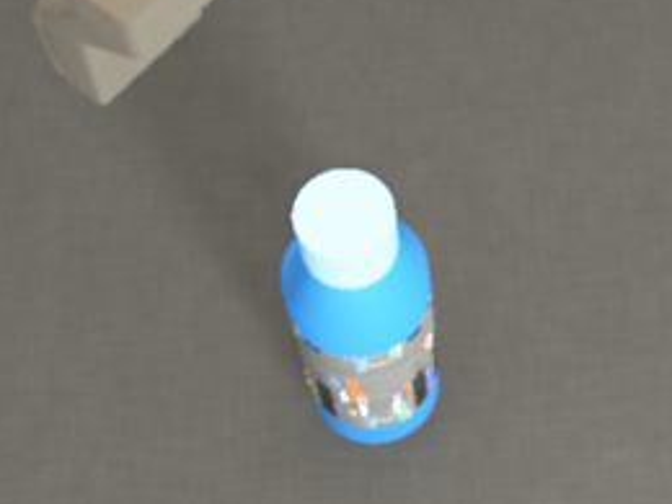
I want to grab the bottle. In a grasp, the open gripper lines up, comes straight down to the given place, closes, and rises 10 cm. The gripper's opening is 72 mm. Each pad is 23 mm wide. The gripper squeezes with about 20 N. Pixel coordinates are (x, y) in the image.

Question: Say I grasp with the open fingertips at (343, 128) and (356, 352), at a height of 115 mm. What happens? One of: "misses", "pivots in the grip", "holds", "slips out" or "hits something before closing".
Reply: holds
